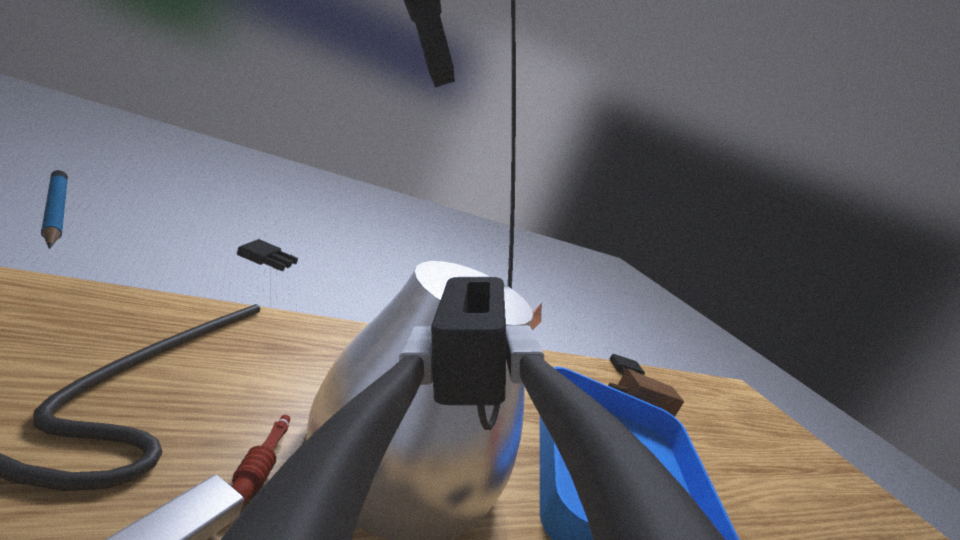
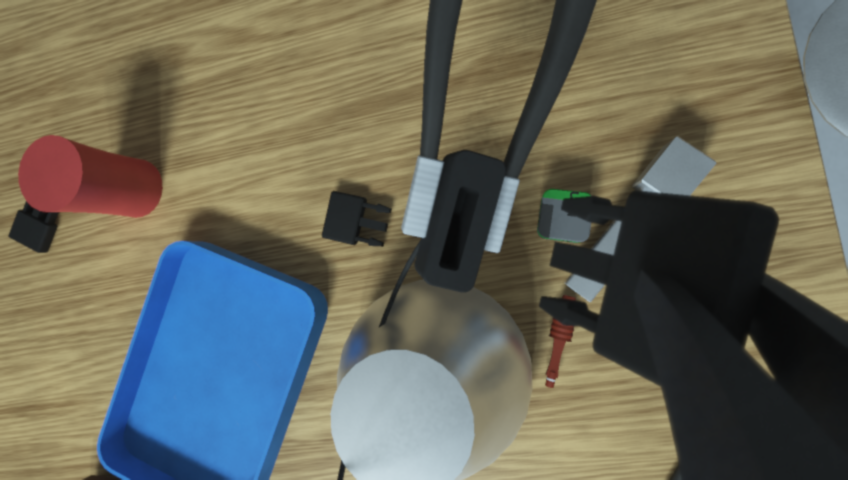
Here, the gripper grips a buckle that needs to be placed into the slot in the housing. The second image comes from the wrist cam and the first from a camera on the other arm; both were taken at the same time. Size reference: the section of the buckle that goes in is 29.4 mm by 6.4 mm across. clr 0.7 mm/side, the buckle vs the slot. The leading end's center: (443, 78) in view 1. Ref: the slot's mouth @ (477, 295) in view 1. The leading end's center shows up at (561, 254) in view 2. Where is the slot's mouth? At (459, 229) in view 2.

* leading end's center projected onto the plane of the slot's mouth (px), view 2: (483, 229)
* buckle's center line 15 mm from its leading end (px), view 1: (428, 21)
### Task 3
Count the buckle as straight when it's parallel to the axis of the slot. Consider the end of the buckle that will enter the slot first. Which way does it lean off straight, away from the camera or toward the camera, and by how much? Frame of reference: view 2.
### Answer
Toward the camera, 14.7°
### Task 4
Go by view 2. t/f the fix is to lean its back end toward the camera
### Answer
true
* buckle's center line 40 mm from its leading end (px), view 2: (723, 303)
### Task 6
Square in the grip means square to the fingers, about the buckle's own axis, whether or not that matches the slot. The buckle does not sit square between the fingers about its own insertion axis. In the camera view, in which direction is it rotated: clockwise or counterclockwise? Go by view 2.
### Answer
Clockwise
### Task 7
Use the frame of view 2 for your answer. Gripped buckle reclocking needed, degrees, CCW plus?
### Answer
+12.4°
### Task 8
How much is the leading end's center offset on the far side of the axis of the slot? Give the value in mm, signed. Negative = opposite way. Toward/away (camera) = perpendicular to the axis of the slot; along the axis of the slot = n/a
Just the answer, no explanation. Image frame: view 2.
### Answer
8.7
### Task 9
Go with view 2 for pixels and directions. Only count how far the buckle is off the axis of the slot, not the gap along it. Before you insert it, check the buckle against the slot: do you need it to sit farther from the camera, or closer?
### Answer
Closer
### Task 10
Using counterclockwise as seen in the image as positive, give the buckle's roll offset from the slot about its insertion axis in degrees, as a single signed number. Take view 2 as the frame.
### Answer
4.1
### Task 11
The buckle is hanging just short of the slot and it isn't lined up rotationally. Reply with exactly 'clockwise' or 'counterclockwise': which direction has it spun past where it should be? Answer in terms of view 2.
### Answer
counterclockwise
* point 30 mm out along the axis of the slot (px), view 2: (482, 238)
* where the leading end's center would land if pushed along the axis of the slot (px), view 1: (448, 297)
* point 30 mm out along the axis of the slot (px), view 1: (476, 200)
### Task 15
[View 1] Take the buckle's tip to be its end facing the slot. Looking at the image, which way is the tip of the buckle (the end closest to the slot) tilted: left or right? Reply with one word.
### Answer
right
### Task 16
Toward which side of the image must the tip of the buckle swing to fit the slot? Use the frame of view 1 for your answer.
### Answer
Left
